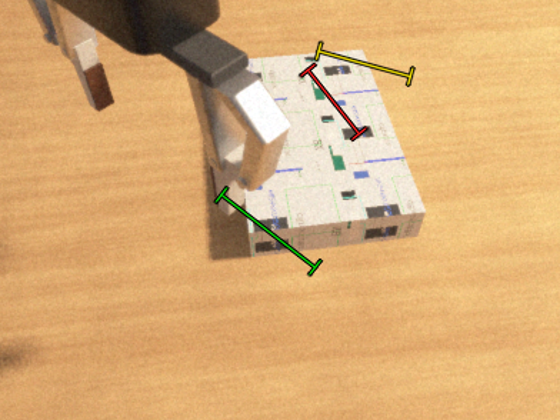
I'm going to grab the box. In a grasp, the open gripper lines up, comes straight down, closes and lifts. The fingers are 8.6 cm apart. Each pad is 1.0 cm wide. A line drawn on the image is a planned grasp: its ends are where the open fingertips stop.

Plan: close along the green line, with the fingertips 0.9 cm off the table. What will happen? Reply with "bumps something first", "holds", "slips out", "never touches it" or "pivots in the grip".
slips out
